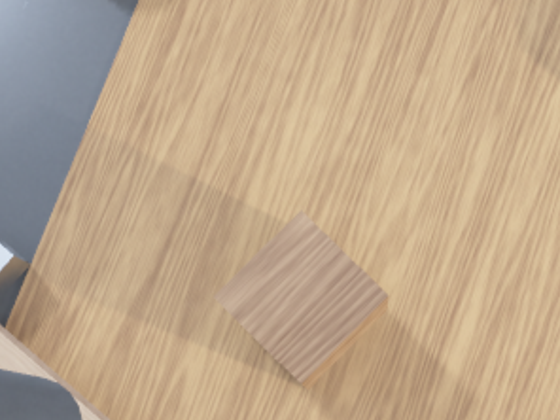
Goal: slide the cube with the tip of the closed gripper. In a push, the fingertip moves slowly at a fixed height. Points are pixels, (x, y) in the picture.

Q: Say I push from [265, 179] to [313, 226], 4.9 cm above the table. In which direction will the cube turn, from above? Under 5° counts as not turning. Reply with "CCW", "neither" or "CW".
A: CW
